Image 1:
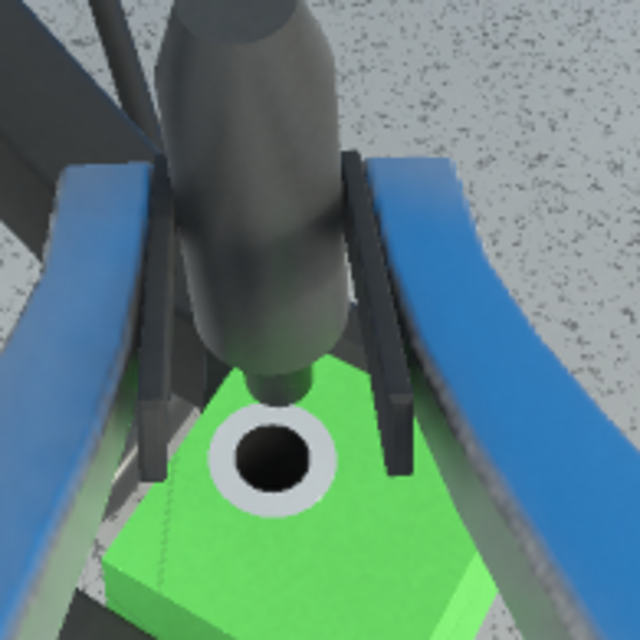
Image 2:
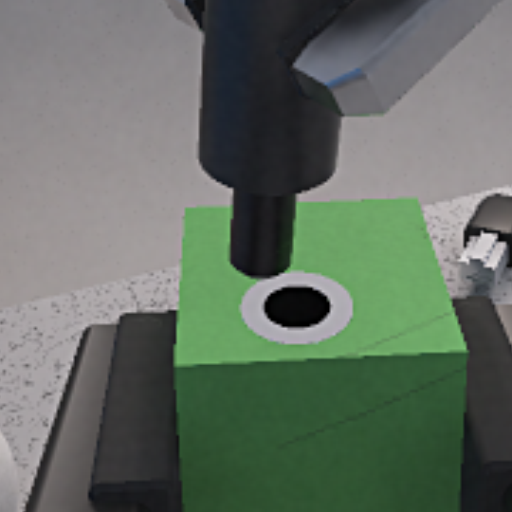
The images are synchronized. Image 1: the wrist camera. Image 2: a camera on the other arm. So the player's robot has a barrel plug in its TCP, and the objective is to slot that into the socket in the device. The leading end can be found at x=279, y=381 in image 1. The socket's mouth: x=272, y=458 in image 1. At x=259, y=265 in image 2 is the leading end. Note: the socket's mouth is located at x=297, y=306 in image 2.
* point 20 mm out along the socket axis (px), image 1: x=272, y=308
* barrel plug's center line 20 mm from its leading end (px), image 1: x=263, y=235
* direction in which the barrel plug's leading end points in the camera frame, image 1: [0.09, 0.72, 0.69]
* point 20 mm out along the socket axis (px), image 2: x=294, y=108
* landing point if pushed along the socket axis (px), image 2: x=261, y=317
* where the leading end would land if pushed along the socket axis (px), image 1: x=279, y=419
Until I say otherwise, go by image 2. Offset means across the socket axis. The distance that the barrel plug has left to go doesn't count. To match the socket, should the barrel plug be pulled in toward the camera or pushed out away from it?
Pushed out
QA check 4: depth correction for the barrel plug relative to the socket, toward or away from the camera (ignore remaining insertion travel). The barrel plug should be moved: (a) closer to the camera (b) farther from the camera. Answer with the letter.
b
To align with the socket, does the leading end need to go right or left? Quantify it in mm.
right, 3 mm
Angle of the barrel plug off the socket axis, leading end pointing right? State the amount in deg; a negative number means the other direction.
-5
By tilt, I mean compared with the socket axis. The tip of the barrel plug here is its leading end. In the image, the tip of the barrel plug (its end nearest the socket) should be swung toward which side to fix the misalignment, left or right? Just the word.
right
